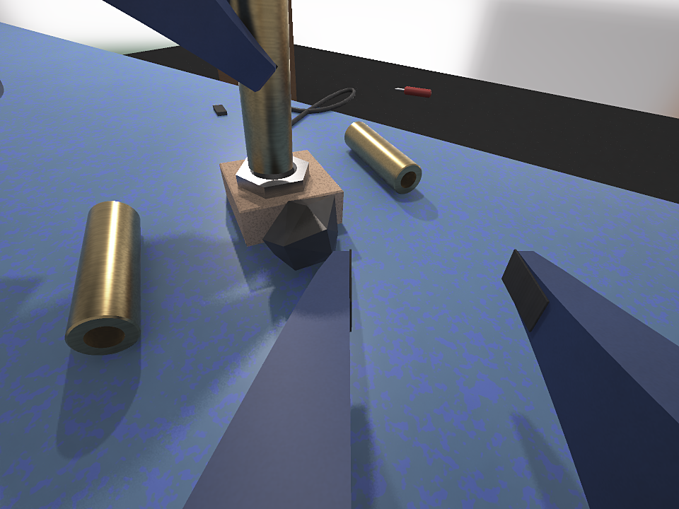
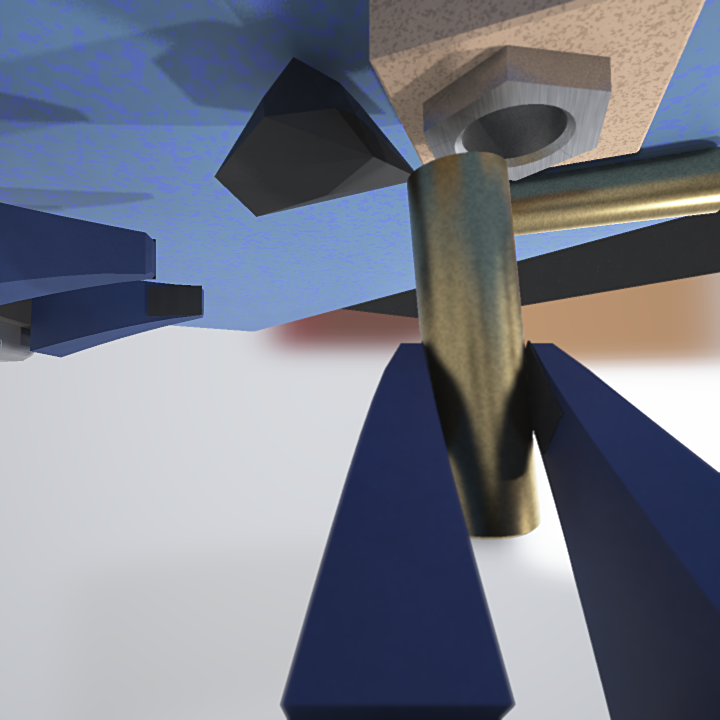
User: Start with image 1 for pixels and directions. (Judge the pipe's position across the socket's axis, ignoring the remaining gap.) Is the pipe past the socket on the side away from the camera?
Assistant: No

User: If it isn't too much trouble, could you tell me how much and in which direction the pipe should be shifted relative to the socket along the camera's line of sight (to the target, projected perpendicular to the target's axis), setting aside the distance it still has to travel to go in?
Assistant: 16 mm away from the camera

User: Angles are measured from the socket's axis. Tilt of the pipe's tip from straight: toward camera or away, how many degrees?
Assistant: Toward, 5°

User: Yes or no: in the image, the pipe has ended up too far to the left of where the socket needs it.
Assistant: Yes

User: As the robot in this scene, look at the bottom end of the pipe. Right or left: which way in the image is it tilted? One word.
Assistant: left
